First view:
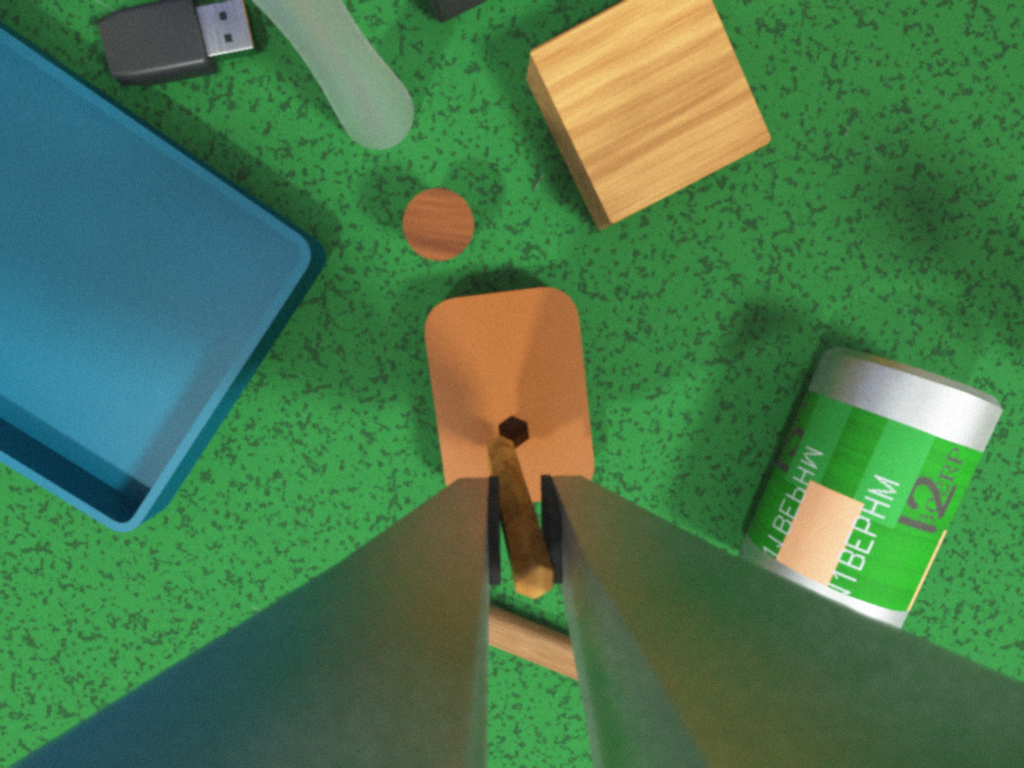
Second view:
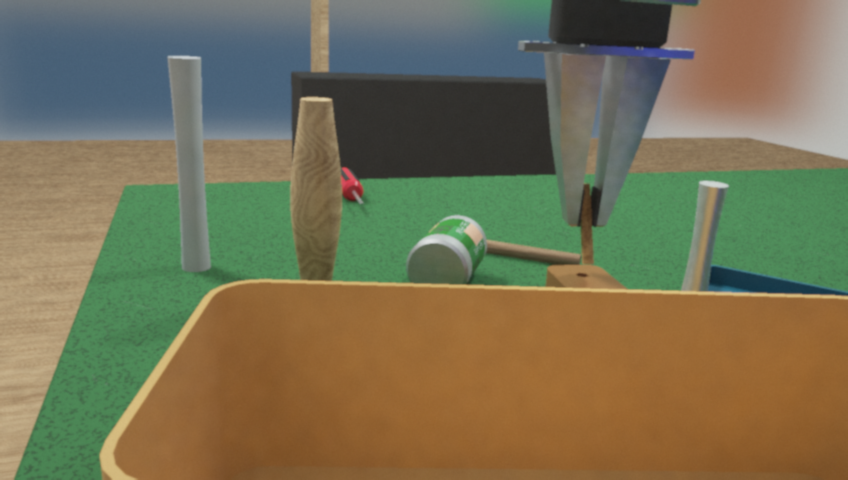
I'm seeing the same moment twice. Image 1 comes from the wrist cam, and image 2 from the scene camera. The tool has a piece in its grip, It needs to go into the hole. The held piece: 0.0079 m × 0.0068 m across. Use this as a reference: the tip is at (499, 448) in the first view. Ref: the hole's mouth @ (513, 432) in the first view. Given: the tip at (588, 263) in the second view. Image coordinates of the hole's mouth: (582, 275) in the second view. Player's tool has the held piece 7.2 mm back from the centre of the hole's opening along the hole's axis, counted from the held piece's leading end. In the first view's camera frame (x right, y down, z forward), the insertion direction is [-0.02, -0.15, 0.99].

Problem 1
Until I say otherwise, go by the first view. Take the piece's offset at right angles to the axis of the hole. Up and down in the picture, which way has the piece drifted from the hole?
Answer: Down
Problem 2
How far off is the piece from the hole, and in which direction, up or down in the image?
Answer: 2.7 mm down
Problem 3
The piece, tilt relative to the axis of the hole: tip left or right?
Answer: left
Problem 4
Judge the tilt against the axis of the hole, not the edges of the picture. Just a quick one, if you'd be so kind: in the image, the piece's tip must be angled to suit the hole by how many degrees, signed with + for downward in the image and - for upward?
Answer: +12°
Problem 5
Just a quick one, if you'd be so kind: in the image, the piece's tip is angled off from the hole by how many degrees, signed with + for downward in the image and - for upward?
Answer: -12°
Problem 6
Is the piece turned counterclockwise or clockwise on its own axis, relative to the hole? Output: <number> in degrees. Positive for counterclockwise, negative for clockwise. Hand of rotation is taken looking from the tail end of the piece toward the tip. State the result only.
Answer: -6
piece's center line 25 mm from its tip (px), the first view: (512, 498)
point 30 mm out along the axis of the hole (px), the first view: (517, 462)
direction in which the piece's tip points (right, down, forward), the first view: [-0.13, -0.35, 0.93]
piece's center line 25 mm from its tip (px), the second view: (586, 227)
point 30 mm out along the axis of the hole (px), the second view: (587, 232)
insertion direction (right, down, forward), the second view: [-0.05, 0.95, 0.30]
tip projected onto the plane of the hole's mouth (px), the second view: (586, 273)
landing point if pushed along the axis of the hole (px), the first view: (499, 442)
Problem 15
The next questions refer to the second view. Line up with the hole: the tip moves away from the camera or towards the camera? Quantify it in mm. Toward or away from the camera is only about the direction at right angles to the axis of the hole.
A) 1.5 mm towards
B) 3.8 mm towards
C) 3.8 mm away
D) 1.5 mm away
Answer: B
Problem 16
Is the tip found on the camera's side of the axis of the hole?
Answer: no
